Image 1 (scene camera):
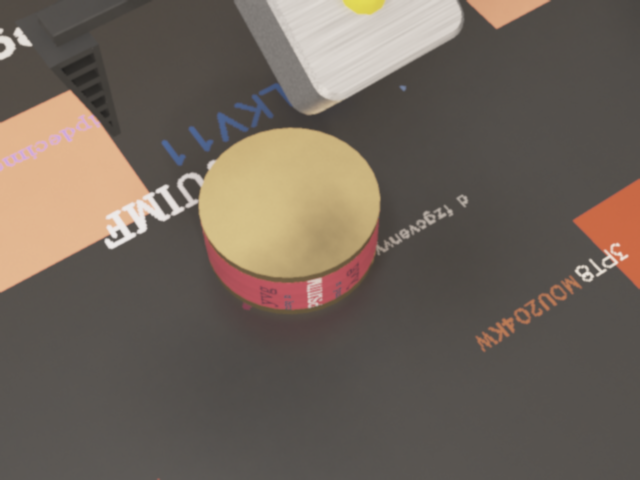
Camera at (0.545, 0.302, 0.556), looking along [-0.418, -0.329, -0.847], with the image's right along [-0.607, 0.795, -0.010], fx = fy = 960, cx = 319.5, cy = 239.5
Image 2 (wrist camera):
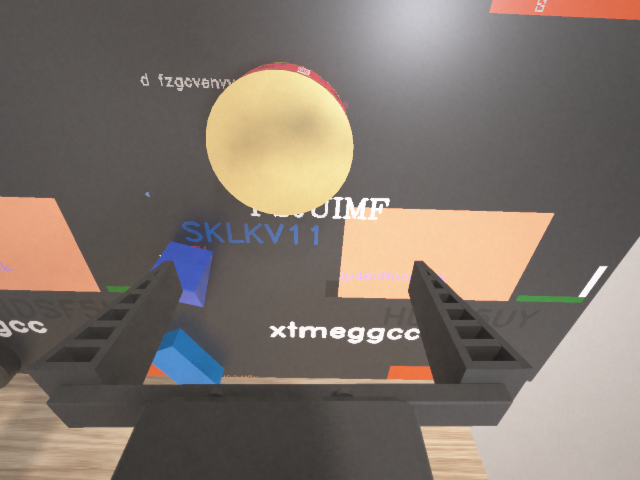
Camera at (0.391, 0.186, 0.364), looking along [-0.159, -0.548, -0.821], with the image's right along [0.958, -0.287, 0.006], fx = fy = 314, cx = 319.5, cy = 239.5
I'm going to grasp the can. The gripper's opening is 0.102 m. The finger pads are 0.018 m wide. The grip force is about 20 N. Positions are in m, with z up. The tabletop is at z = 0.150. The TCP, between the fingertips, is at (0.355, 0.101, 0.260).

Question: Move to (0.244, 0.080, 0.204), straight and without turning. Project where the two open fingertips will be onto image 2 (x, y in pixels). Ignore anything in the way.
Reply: (80, 280) and (231, 280)

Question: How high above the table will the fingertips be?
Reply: 0.054 m

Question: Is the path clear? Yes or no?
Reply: Yes
